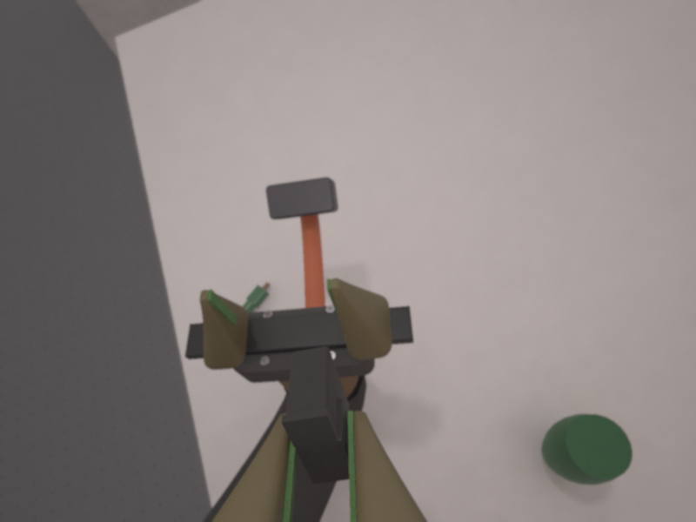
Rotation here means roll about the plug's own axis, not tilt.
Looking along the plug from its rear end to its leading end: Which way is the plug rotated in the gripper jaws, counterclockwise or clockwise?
Counterclockwise

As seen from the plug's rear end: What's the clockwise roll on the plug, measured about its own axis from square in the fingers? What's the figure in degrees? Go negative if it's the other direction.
-11

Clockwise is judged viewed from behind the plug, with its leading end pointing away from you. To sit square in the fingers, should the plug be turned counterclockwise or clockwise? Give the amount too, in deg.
11 deg clockwise

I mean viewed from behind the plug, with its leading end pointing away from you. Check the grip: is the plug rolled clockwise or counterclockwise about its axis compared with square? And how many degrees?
11 deg counterclockwise
